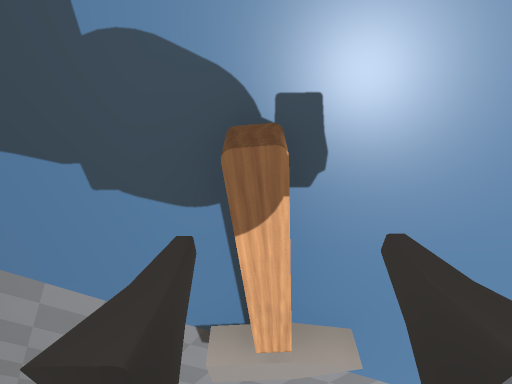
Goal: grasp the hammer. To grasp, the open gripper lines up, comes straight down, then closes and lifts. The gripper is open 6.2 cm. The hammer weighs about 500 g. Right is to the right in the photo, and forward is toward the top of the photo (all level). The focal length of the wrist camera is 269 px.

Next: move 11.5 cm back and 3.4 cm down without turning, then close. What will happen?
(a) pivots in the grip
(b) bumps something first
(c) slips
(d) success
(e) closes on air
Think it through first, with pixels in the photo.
Open fingertips: [226, 324] and [317, 323]
Their height above the table: 0.8 cm
Way in: clear.
The fingers overlap it by 1.2 cm from their tips.
Width at the pads: 2.4 cm
Once gripped, the pads press on it head-on.
Weight: about 500 g
Center of mass: [269, 345], 2.0 cm horizontally from the middle of where it's gripped
The pads can hold that.
Answer: d

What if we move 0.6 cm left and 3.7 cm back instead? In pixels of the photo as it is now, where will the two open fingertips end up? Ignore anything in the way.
[190, 306] and [342, 305]

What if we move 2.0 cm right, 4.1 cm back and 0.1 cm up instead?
[255, 314] and [406, 313]
